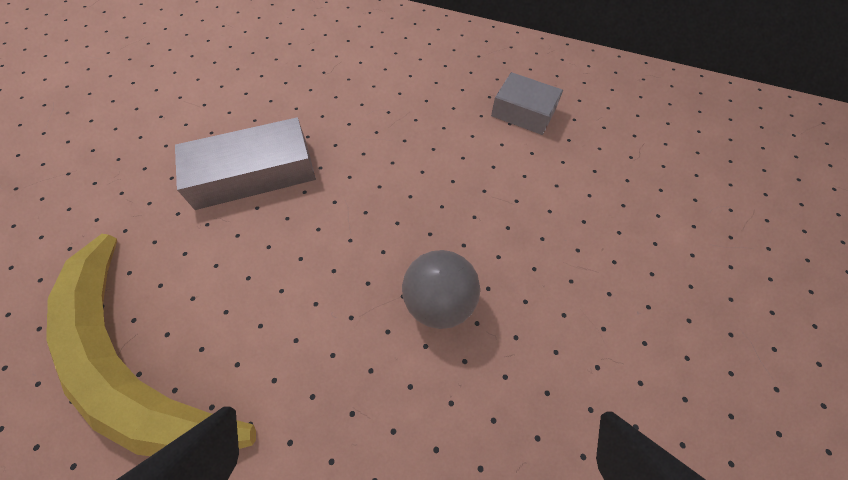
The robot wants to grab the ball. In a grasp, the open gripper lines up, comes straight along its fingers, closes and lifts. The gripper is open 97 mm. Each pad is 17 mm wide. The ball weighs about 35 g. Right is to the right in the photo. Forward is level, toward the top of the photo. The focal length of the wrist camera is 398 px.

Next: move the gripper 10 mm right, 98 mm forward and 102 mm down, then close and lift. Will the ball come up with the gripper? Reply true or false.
true

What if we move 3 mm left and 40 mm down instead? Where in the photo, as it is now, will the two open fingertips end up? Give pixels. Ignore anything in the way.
[274, 440] and [546, 444]

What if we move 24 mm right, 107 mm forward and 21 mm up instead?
[352, 95] and [624, 100]
